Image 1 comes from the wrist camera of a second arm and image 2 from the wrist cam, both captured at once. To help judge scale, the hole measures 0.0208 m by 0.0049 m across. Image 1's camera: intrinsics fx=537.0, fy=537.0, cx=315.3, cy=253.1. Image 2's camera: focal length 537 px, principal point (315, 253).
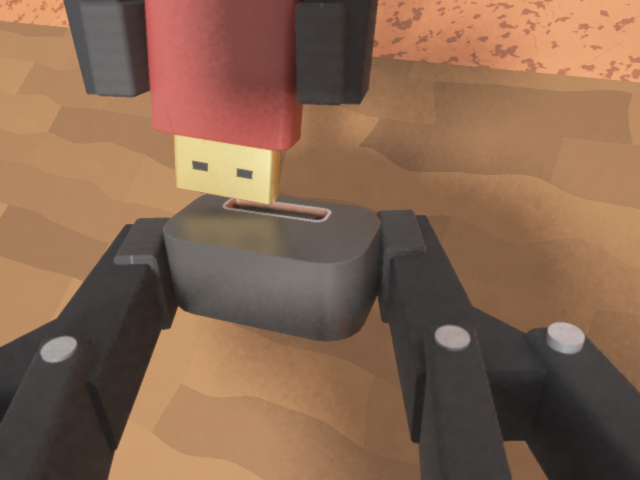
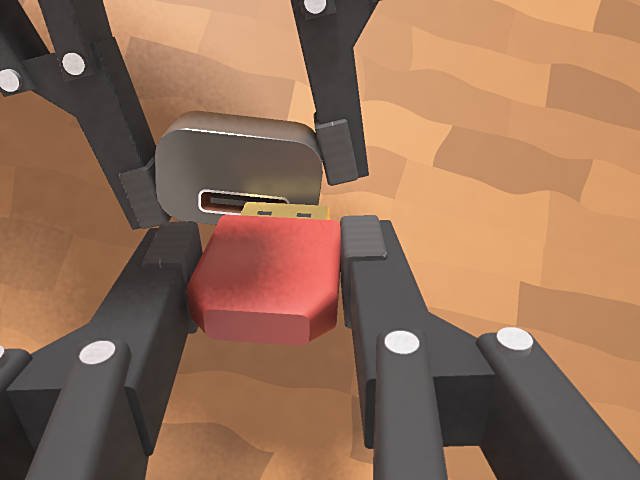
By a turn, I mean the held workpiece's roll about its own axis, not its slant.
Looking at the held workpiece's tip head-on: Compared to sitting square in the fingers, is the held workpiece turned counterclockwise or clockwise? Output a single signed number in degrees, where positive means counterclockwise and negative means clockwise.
3

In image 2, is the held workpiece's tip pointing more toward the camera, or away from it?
Away
